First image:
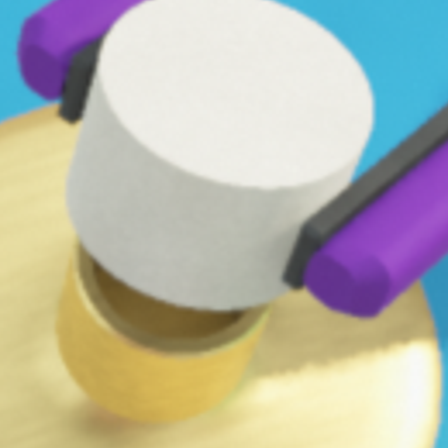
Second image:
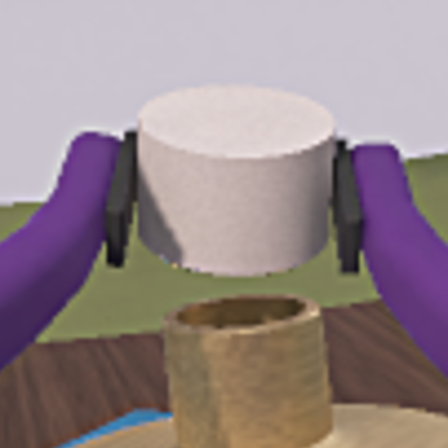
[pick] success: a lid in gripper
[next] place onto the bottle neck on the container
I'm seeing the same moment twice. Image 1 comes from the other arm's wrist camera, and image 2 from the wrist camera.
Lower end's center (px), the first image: (193, 211)
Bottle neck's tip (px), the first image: (177, 260)
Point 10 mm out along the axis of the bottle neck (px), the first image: (193, 214)
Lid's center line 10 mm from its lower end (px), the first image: (220, 133)
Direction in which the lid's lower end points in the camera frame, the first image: [-0.12, 0.63, 0.76]
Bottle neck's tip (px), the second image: (240, 311)
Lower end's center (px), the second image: (233, 232)
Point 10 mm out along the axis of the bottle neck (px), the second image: (232, 236)
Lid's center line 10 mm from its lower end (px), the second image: (235, 162)
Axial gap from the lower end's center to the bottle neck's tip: 0.0105 m
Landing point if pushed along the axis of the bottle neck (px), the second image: (241, 311)
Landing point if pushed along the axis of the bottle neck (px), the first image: (176, 260)

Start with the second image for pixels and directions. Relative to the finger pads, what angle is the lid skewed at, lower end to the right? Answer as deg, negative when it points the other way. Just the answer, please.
0

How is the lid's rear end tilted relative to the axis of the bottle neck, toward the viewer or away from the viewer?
Toward

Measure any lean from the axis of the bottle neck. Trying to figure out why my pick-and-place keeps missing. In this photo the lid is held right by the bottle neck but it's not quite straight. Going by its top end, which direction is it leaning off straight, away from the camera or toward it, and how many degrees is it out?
Toward the camera, 17°

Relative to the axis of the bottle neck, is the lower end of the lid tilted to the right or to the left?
Left
